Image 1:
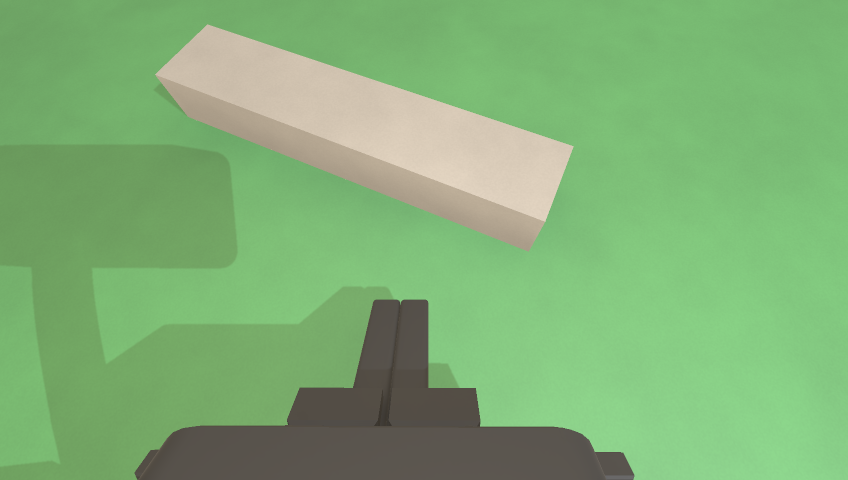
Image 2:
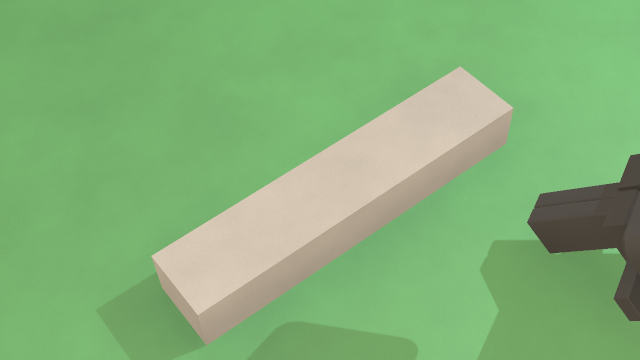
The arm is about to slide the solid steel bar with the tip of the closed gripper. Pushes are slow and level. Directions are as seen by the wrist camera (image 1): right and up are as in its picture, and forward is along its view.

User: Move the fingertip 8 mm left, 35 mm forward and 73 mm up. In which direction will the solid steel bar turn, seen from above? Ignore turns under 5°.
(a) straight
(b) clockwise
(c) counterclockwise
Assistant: c

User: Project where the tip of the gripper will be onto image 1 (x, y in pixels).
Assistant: (387, 136)

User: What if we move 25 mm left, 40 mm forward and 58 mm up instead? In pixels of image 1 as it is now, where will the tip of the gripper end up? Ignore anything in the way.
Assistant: (350, 174)

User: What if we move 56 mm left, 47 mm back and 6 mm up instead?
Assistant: (139, 339)
